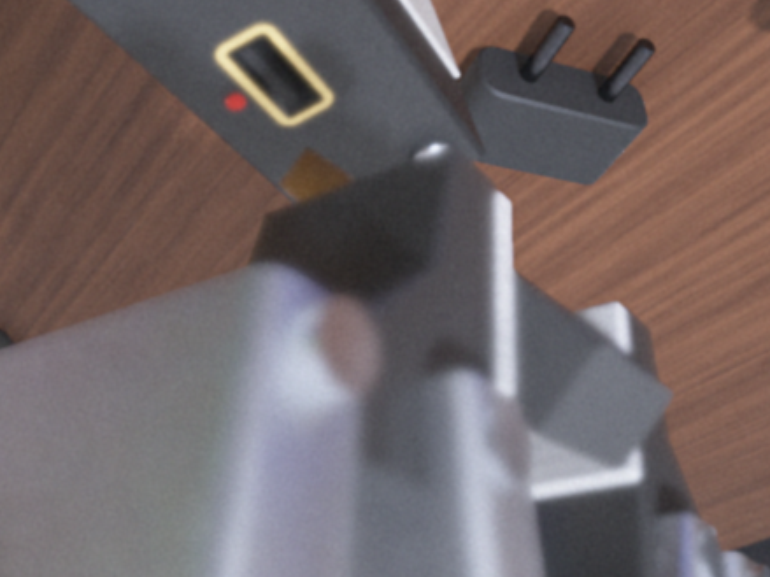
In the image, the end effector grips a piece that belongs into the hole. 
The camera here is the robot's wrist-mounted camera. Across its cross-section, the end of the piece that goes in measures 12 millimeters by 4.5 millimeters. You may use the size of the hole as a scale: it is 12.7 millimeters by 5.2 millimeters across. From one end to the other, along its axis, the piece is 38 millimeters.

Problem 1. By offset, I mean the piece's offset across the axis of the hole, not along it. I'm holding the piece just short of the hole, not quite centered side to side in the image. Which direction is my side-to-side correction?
Leftward.
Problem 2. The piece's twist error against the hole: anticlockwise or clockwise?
The twist error is anticlockwise.
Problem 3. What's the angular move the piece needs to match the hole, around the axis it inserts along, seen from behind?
7.7 degrees clockwise
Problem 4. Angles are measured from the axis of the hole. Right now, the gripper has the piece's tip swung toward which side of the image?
Left
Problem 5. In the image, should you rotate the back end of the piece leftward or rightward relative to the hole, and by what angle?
Leftward, 25.5°
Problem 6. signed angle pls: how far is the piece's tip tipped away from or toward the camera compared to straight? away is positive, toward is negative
+11.3°
